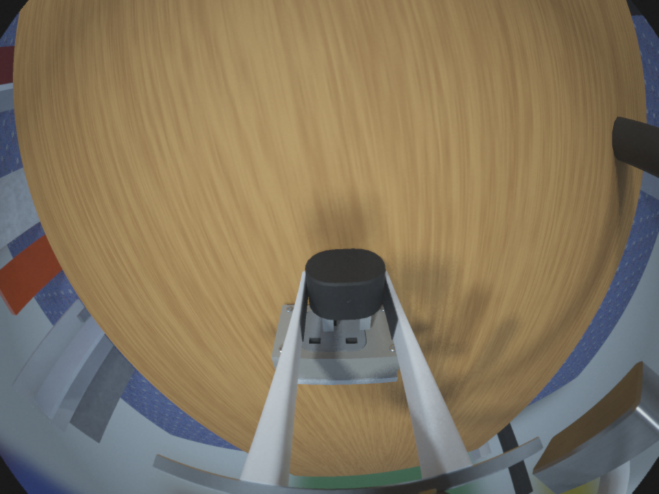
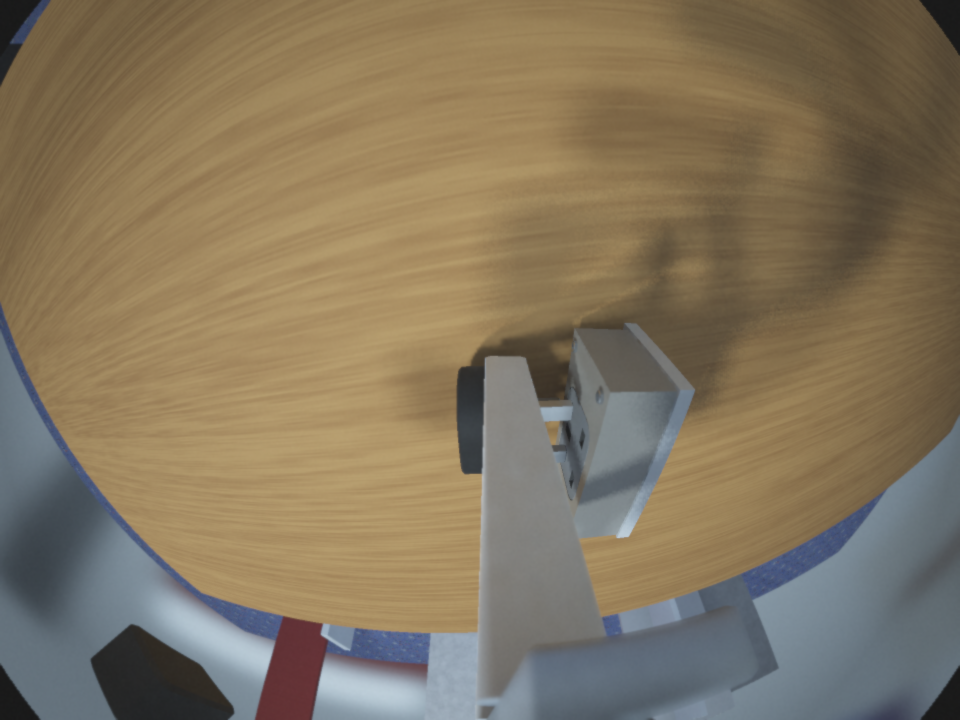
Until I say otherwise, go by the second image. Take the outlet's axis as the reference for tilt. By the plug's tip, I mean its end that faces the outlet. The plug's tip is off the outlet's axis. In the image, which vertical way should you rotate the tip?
Down

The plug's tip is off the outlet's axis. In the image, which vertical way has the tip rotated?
Up

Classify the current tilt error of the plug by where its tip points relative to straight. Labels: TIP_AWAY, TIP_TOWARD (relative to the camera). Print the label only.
TIP_TOWARD

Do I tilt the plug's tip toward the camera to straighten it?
No.

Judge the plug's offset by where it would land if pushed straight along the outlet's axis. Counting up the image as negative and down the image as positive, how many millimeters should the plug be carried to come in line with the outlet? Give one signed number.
+10.8 mm
